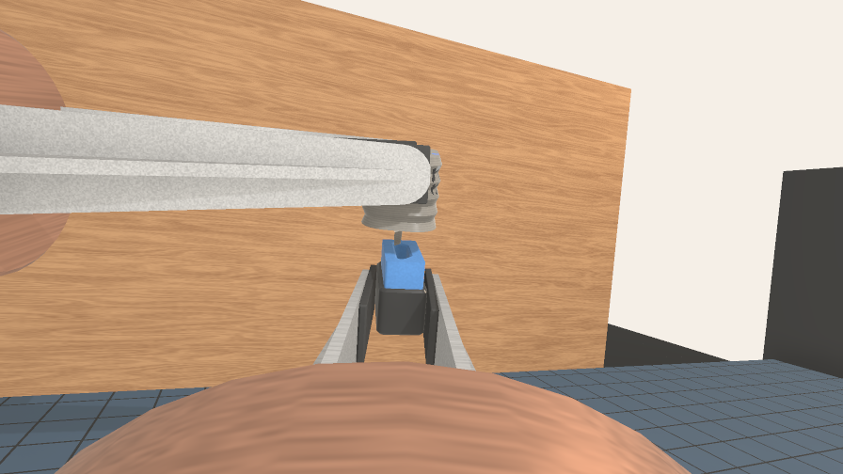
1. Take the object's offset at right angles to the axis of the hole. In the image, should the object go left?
No

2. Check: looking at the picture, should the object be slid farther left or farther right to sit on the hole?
Farther right

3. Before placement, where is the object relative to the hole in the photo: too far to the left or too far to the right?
It's too far to the left.

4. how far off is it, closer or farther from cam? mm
farther, 6 mm

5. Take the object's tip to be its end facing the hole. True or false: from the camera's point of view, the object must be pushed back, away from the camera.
False

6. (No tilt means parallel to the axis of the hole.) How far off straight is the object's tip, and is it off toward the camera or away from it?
3°, away from the camera

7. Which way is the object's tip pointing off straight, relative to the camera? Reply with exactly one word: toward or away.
away
